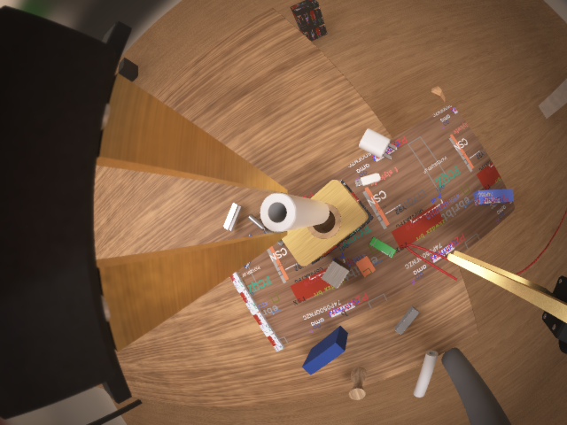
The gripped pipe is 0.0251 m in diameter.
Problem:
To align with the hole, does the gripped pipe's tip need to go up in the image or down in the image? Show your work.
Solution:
Tip at (317, 212), hole at (323, 221)
Gap along the axis ≈ 20.5 mm
Pushed straight in, it lands at (322, 212)
Its miss has a component of 8.2 px up in the image
Scale that way ≈ 0.88 px/mm
Offset = 8.2 / 0.88 = 9.3 mm
Answer: Down
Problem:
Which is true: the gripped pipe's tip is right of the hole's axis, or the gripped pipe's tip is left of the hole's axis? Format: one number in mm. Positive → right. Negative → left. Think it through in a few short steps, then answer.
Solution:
Tip at (317, 212), hole at (323, 221)
Gap along the axis ≈ 20.5 mm
Pushed straight in, it lands at (322, 212)
Its miss has a component of 0.6 px left
Scale that way ≈ 0.84 px/mm
Offset = 0.6 / 0.84 = 0.7 mm
Answer: -0.7
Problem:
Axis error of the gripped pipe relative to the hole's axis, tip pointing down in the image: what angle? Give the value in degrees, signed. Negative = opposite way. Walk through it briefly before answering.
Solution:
Tip at (317, 212)
50 mm back along its center line: (303, 212)
If it were straight, that would be at (301, 211)
The difference has a component of 1.1 px down in the image
At about 1.18 px/mm, that's 1.1 / 1.18 = 0.9 mm
Its back end leans asin(0.9 / 50) = 1° that way, so its tip points up in the image
Answer: -1
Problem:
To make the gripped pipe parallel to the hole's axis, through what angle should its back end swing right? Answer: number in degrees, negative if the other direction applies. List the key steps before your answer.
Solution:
Tip at (317, 212)
50 mm back along its center line: (303, 212)
If it were straight, that would be at (301, 211)
The difference has a component of 2.0 px right
At about 1.11 px/mm, that's 2.0 / 1.11 = 1.8 mm
Its back end leans asin(1.8 / 50) = 2° that way, so its tip points left
Answer: -2
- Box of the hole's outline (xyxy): [311, 208, 335, 233]
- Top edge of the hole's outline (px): (323, 208)
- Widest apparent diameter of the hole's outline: 25 px
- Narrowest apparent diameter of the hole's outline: 23 px
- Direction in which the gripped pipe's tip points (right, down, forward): [0.39, 0.00, 0.92]
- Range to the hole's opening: 25.8 cm
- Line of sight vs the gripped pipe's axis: 14 degrees
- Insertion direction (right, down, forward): [0.42, 0.02, 0.91]
